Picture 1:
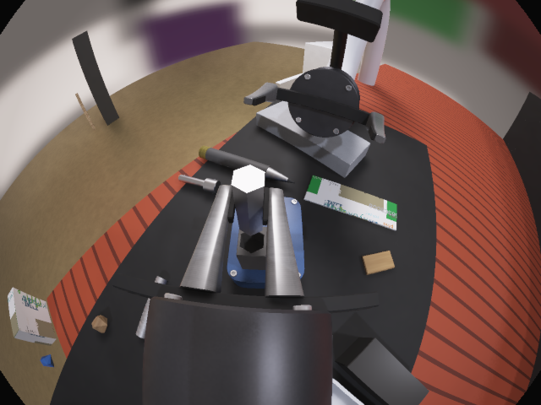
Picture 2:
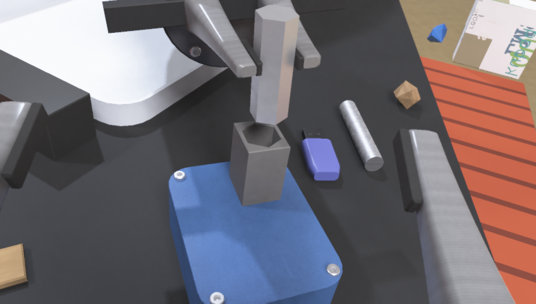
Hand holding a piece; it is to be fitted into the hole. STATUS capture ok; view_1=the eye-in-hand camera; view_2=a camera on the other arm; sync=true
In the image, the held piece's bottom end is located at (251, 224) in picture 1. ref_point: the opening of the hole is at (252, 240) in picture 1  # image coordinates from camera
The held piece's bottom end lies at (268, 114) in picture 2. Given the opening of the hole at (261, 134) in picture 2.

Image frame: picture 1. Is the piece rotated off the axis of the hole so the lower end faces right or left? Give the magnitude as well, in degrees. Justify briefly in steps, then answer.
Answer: Lower end at (251, 224)
30 mm back along its center line: (249, 191)
If it were straight, that would be at (245, 189)
The difference has a component of 3.0 px right
At about 2.4 px/mm, that's 3.0 / 2.4 = 1.2 mm
Its tail end leans asin(1.2 / 30) = 2° that way, so its lower end points left
Final answer: left, 2°

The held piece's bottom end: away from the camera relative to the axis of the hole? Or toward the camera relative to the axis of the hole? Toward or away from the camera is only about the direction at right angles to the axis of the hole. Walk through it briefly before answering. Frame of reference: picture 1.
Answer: Picture 1: lower end at (251, 224), hole at (252, 240)
Picture 2: lower end at (268, 114), hole at (261, 134)
Let g be the gap along the axis, d the offset away from picture 1's camera, and s the offset to the right in picture 1
s ≈ 1.2 mm
In picture 1 it looks 8.8 mm out along the axis: 0.41 g + 0.91 d - 0.01 s = 8.8
In picture 2 it looks 7.7 mm out along the axis: 0.8 g - 0.47 d - 0.36 s = 7.7
Solving: g = 12.5 mm, d = 4.0 mm
Final answer: away
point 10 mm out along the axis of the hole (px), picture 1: (250, 233)
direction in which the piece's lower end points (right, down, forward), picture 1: [-0.05, 0.55, 0.83]
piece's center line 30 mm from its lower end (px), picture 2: (275, 37)
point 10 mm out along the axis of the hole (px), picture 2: (264, 113)
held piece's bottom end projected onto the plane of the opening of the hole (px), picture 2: (264, 141)
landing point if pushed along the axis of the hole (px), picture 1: (252, 234)
